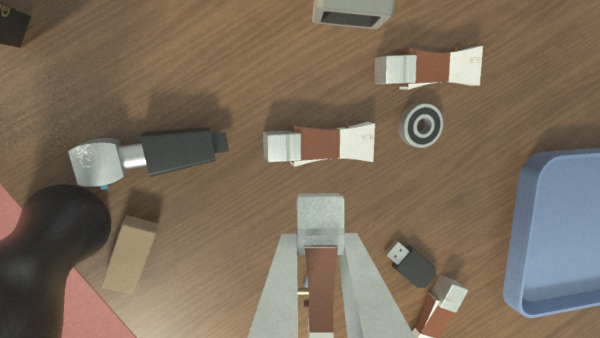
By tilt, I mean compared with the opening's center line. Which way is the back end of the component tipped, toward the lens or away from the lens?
Toward the lens

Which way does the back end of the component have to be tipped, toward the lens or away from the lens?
Away from the lens

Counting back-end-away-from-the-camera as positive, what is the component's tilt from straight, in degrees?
-9 degrees

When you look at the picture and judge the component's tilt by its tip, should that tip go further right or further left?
The tip should go further right.

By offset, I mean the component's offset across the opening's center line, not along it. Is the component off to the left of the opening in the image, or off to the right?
It's off to the left.

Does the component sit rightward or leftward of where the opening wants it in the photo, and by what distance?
Leftward, 3.3 mm

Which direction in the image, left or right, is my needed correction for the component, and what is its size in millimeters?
Right, 3.3 mm

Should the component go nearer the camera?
Yes
